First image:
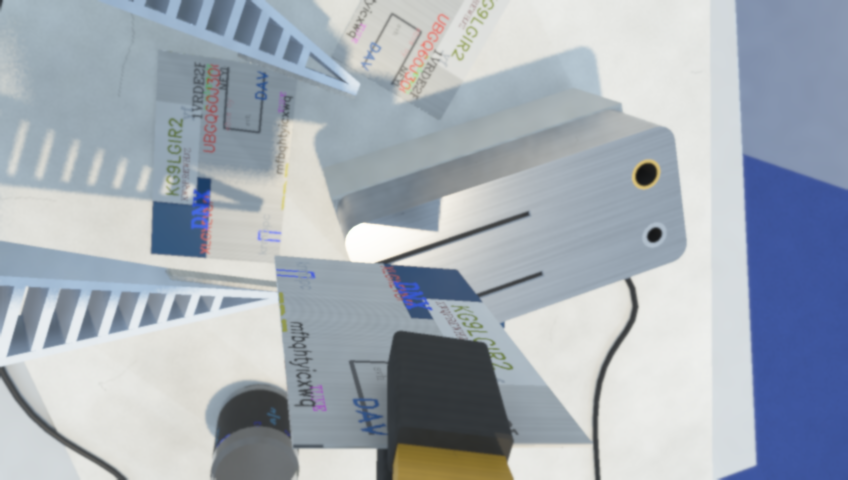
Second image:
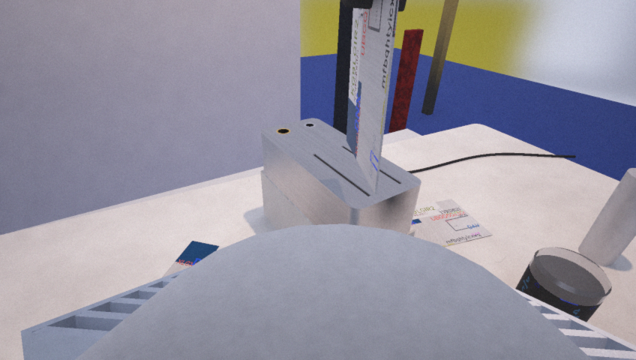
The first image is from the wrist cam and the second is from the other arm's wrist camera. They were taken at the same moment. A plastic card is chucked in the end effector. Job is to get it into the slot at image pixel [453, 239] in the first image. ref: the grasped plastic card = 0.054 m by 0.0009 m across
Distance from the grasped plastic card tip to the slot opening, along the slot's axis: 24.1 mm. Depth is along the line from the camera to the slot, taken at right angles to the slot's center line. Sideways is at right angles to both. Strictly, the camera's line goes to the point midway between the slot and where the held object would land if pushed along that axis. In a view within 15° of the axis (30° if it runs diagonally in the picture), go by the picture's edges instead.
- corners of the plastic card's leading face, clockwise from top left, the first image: [279, 255], [452, 268], [452, 271], [279, 258]
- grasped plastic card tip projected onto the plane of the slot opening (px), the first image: [359, 235]
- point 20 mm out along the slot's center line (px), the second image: [341, 142]

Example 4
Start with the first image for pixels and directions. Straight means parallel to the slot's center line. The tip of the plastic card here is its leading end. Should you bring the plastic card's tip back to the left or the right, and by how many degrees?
The right, 2°

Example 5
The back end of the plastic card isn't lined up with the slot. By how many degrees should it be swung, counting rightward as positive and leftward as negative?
-2°
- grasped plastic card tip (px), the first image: [369, 263]

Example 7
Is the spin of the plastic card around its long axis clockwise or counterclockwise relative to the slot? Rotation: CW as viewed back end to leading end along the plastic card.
clockwise
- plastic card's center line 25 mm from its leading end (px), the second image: [363, 112]
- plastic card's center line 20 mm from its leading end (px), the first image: [381, 291]
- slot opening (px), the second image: [339, 172]
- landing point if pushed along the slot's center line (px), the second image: [354, 204]
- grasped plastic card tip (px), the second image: [359, 163]

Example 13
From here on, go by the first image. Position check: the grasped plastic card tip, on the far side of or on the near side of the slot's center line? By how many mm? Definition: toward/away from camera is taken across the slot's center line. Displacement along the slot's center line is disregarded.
17 mm to the near side

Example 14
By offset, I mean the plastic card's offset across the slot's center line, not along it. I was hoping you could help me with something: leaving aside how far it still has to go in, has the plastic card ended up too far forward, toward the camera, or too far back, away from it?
forward
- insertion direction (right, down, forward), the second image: [-0.03, 0.84, 0.54]

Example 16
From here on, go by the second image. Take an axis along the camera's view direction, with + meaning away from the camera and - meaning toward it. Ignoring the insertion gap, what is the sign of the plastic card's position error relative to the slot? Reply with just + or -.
-

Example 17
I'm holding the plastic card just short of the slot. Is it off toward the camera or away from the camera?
It's off toward the camera.
